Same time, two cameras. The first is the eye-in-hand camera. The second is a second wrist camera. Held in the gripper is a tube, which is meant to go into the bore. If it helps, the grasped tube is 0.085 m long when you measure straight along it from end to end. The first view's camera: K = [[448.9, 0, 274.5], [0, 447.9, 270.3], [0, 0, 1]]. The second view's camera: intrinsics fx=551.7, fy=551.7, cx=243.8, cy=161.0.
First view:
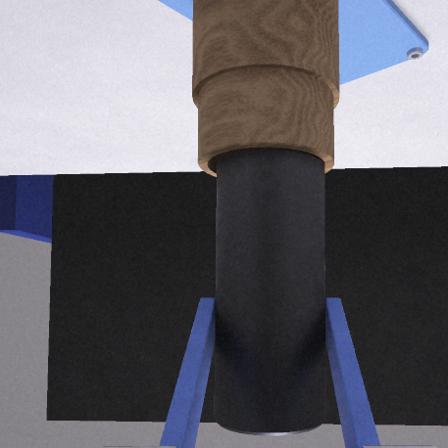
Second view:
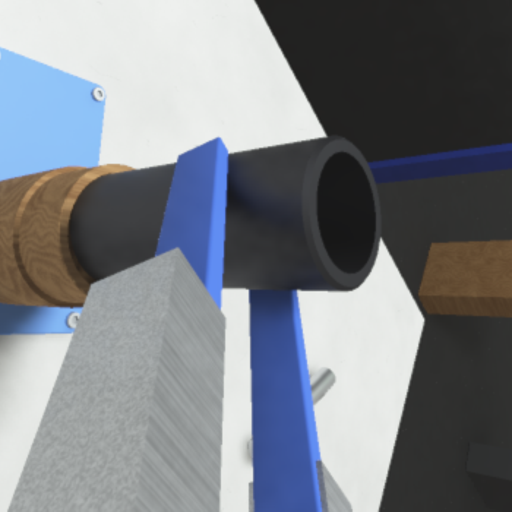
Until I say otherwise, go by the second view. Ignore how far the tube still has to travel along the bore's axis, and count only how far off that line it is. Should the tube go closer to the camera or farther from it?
Farther

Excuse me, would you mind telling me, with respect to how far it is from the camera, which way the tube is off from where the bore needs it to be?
Too near the camera

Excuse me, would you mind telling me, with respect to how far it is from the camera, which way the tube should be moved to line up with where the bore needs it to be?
Farther from the camera

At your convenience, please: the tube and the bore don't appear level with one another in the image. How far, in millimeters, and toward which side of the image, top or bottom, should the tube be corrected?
Toward the bottom, 1.3 mm
